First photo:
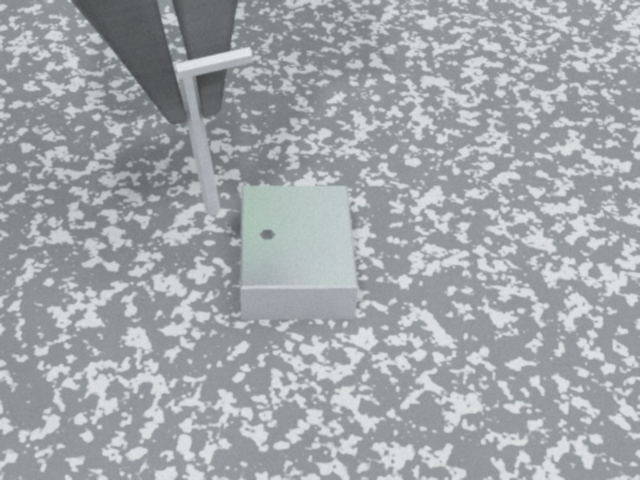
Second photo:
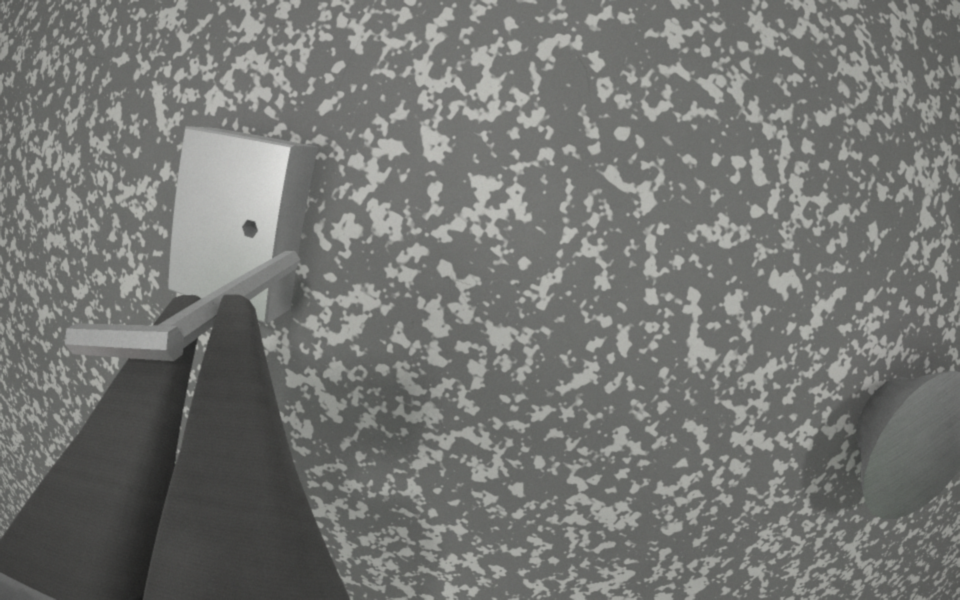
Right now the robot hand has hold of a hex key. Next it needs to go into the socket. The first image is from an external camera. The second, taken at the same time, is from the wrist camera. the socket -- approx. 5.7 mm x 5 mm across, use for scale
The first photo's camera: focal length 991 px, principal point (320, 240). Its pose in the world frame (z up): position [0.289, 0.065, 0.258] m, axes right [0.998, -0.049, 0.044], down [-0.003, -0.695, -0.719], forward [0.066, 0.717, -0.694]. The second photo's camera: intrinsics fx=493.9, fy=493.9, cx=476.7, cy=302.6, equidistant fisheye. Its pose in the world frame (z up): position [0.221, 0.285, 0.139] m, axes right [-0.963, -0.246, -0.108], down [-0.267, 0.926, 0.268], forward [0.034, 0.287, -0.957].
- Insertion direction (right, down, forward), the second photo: [0.11, -0.27, 0.96]
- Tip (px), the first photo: (213, 211)
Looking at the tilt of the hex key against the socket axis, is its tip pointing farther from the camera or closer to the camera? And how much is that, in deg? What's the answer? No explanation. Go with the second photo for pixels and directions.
Farther, 5.7°
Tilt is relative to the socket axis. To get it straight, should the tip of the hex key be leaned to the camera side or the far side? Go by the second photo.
Lean it 5.7° to the camera side.
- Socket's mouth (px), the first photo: (267, 234)
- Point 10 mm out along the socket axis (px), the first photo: (267, 213)
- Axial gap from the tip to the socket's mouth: 8.7 mm
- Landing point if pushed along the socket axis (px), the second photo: (305, 253)
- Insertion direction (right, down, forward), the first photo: [-0.04, 0.72, 0.69]
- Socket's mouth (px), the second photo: (249, 228)
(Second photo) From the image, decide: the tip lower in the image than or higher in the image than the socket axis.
Lower
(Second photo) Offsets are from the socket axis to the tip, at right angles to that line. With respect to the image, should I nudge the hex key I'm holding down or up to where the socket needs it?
up
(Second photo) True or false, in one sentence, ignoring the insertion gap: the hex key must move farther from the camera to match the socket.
True, it must move farther from the camera.
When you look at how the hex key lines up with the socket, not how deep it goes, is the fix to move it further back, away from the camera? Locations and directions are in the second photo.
Yes
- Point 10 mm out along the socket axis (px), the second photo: (230, 234)
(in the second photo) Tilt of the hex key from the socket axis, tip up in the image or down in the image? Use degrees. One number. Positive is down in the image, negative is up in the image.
-2.9
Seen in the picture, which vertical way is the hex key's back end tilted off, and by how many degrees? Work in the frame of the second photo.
Down, 2.9°
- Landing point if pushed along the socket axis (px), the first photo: (213, 229)
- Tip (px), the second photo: (291, 259)
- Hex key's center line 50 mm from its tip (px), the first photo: (190, 93)
